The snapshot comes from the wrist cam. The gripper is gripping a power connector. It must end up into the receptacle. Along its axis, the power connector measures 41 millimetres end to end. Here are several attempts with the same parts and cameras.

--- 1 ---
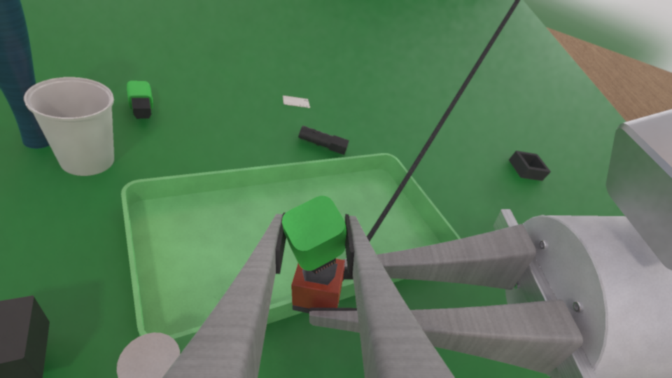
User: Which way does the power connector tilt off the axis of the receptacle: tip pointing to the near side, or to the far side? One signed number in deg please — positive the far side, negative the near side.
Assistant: 20

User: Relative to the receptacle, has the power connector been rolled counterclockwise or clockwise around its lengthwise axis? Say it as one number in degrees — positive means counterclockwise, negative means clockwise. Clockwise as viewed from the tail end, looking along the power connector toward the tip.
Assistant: 39

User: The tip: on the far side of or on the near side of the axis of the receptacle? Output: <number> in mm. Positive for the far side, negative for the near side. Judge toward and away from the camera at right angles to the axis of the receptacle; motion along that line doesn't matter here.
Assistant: 0.1
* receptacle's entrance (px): [319, 271]

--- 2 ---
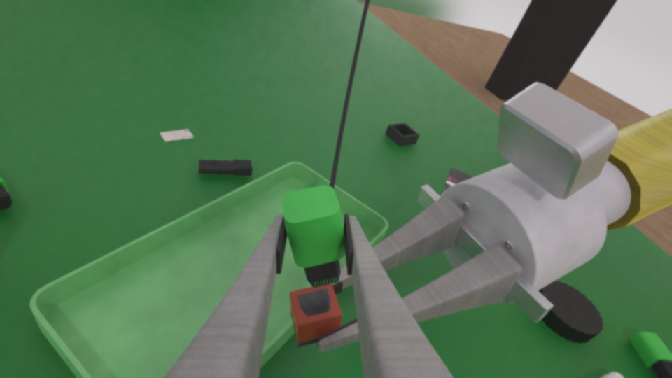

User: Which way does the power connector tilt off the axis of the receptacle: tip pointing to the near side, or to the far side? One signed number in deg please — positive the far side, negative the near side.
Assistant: -2

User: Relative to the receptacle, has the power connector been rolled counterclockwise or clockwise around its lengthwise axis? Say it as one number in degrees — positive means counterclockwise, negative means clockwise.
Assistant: -4

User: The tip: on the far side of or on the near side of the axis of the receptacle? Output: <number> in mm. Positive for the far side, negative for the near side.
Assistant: -3.5
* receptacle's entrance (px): [315, 302]

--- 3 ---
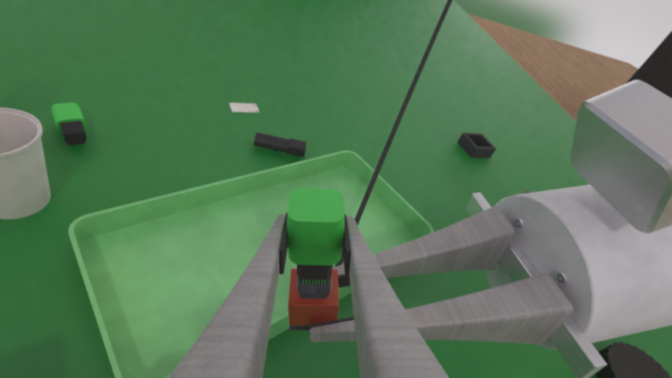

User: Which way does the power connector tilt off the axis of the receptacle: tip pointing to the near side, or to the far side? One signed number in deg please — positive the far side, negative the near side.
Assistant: 0

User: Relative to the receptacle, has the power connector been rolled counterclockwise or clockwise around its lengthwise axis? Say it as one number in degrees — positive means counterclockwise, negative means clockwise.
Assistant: 0

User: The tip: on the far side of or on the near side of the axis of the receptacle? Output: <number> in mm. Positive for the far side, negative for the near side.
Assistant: 0.0
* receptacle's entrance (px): [314, 286]

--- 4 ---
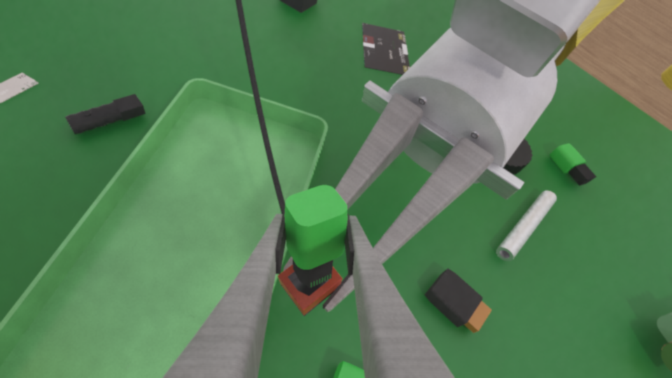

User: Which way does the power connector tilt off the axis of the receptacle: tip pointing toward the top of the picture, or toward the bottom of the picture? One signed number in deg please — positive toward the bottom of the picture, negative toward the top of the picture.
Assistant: 21

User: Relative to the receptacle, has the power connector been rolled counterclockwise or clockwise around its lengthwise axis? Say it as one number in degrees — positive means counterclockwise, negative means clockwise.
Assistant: -11

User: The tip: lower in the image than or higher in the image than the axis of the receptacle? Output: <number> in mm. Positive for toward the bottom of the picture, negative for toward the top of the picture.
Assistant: -0.6
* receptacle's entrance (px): [310, 277]

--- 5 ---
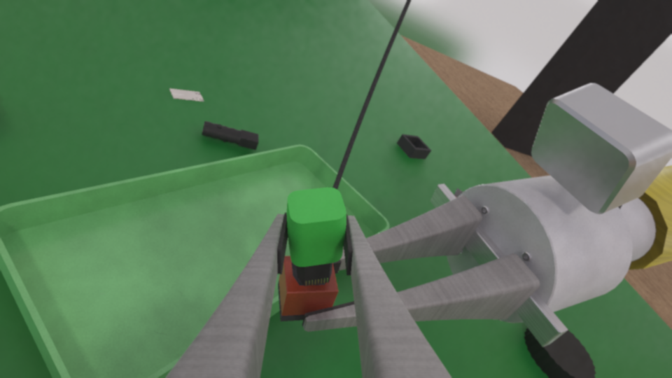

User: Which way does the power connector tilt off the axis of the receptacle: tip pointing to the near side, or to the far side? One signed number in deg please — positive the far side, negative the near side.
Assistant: 4

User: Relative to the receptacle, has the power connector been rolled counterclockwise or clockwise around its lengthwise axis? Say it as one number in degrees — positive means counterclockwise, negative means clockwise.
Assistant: 2

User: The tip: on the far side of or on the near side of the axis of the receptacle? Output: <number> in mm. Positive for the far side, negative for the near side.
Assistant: -0.4
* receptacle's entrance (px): [310, 272]

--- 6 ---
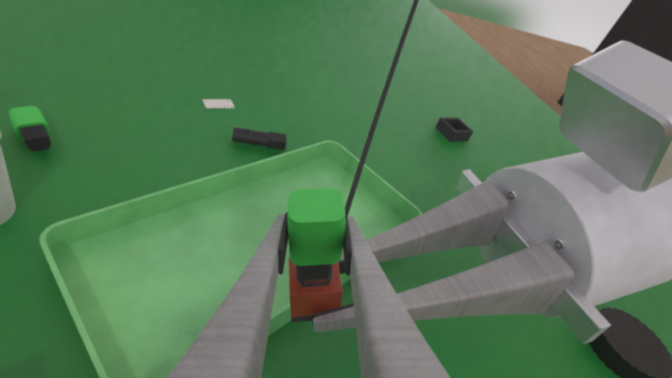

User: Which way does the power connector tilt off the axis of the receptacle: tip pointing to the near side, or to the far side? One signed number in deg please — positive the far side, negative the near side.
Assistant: 0

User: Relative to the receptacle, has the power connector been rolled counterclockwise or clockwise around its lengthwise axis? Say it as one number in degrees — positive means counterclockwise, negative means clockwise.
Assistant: 0

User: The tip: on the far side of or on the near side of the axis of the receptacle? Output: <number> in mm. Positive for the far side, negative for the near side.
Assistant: 0.0
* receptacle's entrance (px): [314, 273]

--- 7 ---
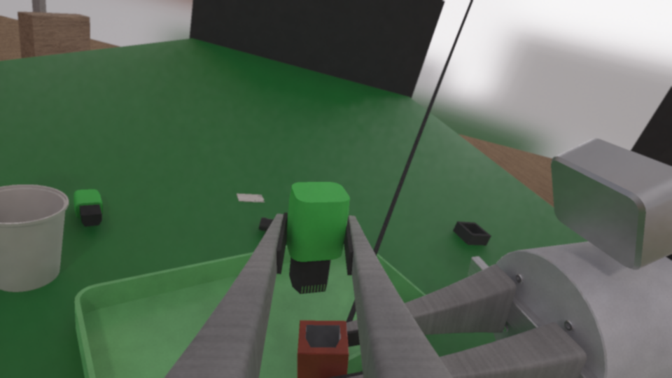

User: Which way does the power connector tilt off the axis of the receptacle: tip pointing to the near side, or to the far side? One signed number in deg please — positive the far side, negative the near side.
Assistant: 0

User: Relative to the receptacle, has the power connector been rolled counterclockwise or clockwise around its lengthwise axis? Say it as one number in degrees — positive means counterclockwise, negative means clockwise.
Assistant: 15

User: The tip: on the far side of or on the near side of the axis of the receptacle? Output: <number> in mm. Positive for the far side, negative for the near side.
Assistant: -0.7
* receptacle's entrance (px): [323, 335]

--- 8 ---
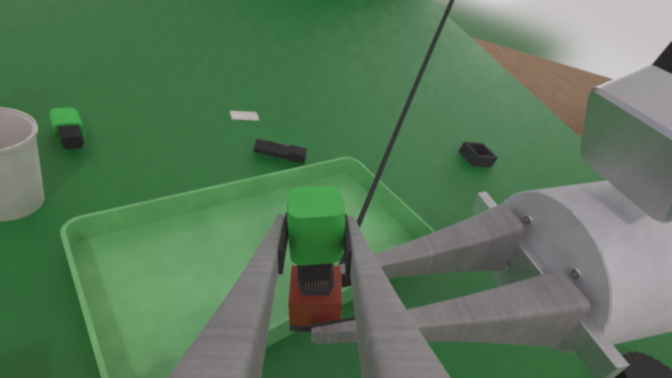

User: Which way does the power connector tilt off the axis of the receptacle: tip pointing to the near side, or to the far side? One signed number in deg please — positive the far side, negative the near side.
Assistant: -1

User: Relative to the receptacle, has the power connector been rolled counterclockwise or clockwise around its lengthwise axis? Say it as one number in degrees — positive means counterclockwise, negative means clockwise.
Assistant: 6

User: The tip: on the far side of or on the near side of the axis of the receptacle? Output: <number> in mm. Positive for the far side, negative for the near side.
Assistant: 1.8
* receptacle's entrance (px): [315, 282]
